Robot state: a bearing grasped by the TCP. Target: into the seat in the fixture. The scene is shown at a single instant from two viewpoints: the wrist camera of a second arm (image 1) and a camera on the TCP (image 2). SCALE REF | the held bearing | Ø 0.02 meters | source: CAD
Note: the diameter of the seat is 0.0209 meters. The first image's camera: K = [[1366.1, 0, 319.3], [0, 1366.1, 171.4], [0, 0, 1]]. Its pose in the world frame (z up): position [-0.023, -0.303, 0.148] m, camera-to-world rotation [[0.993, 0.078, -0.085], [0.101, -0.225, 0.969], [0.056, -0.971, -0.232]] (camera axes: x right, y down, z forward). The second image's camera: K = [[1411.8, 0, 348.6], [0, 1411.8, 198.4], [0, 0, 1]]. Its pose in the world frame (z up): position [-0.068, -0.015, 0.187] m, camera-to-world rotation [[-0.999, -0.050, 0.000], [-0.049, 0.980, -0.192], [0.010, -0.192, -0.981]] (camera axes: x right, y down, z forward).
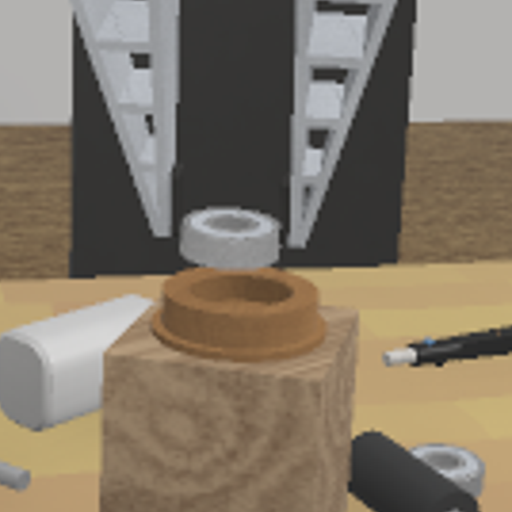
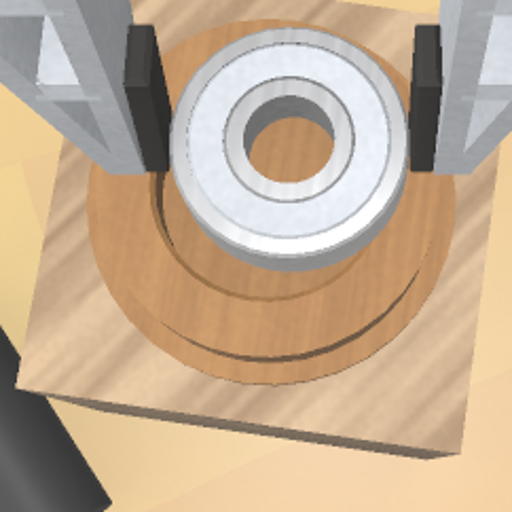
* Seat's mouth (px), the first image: (240, 288)
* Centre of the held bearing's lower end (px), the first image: (229, 252)
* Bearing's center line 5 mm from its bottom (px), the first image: (231, 228)
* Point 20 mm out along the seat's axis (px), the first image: (245, 193)
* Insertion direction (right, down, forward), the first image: [-0.06, 0.97, 0.23]
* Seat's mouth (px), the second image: (268, 183)
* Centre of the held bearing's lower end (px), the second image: (293, 159)
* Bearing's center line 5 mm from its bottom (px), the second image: (289, 142)
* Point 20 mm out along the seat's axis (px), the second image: (256, 132)
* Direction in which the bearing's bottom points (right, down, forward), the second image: [0.02, 0.24, 0.97]
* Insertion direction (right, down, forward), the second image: [-0.01, 0.19, 0.98]
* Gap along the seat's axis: 7.8 mm
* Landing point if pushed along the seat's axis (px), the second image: (295, 177)
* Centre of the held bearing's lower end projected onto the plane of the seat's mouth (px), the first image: (228, 288)
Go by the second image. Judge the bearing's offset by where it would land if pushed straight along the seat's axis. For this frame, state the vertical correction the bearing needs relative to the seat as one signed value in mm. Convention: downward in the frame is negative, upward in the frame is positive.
-0.6 mm
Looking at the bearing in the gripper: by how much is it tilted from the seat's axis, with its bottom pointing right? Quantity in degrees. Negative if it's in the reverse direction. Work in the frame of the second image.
2
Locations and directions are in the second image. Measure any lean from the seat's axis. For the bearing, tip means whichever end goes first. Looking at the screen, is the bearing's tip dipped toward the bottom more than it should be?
Yes
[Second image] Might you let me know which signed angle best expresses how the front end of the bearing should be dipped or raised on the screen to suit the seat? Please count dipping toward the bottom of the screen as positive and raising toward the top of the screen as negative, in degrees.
-3°
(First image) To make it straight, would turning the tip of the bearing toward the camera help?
Yes
